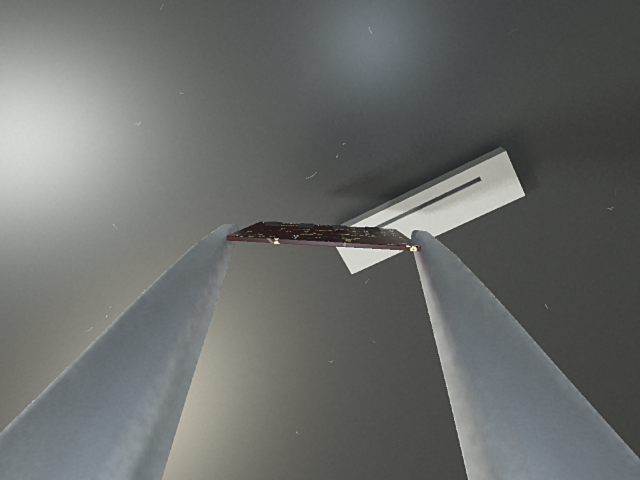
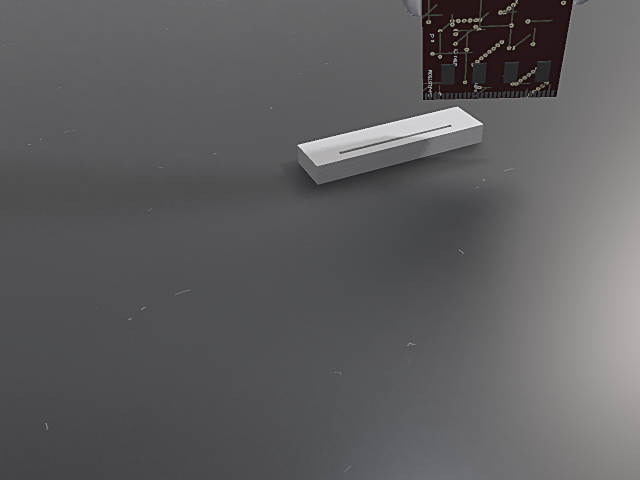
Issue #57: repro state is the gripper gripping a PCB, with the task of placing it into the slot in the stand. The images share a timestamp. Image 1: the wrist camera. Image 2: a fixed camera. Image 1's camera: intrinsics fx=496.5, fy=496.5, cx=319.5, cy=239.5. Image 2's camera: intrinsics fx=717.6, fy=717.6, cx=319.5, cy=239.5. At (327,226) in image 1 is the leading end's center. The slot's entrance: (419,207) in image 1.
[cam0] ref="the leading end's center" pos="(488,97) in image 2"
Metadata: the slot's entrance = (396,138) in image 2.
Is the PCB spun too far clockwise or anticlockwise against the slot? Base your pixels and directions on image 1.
clockwise

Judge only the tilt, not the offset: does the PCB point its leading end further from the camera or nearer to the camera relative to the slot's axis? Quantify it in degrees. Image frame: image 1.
further, 16°

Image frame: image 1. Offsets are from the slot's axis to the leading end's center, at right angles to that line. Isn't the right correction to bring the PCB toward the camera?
Yes

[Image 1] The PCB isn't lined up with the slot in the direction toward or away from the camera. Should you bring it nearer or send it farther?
Nearer

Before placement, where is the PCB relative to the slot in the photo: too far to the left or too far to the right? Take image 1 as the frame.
It's too far to the left.

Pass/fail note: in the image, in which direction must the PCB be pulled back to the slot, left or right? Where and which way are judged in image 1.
Right

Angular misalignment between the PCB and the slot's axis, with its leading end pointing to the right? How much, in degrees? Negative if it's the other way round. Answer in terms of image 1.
-4

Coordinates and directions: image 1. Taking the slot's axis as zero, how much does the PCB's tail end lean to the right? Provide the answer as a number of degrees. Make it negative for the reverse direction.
4
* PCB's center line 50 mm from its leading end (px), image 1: (324,237)
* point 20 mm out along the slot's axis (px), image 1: (423,221)
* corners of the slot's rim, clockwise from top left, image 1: (362,232), (478,177), (480,180), (364,235)
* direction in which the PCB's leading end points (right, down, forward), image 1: [0.04, -0.10, 0.99]
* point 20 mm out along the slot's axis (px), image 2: (397,100)
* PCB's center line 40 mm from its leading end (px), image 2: (494,25)
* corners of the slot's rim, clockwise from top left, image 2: (339,151), (448,124), (450,126), (341,153)
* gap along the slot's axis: 19.9 mm
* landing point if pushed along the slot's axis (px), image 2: (484,135)
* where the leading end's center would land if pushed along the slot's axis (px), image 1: (330,212)
